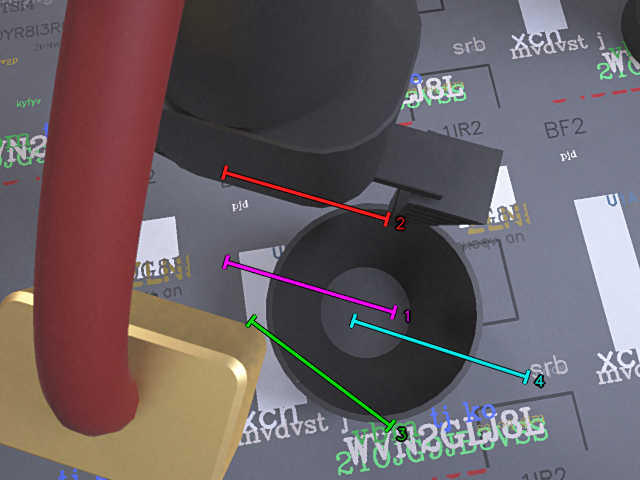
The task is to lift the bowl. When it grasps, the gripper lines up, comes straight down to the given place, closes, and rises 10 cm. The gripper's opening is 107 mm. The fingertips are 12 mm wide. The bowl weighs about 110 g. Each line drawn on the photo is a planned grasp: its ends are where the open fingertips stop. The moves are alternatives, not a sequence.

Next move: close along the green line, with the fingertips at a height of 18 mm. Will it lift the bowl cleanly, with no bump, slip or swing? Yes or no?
No

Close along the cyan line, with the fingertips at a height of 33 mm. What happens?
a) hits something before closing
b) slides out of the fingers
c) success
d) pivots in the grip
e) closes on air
d
